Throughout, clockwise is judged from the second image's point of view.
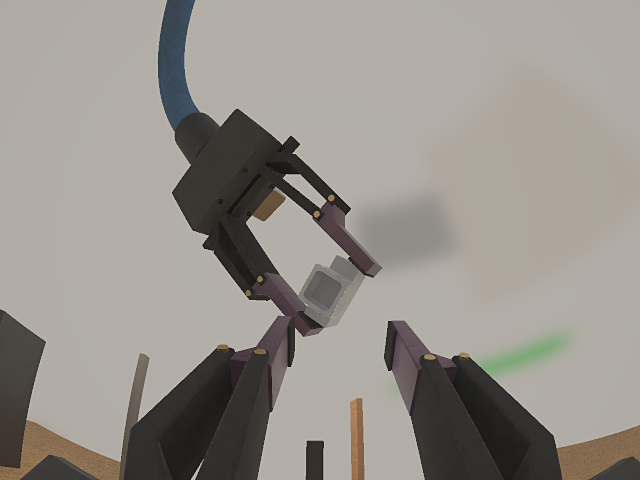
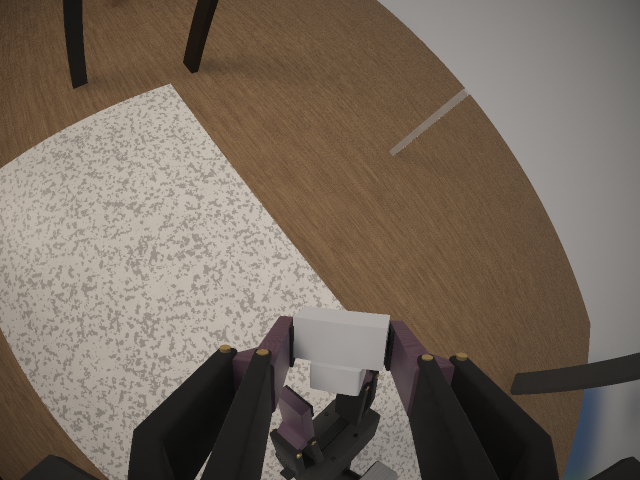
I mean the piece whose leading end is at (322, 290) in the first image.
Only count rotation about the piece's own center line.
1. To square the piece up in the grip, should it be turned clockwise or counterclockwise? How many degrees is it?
Counterclockwise, 14°
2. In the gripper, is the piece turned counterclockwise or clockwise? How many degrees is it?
Clockwise, 14°
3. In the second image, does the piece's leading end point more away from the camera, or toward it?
Away
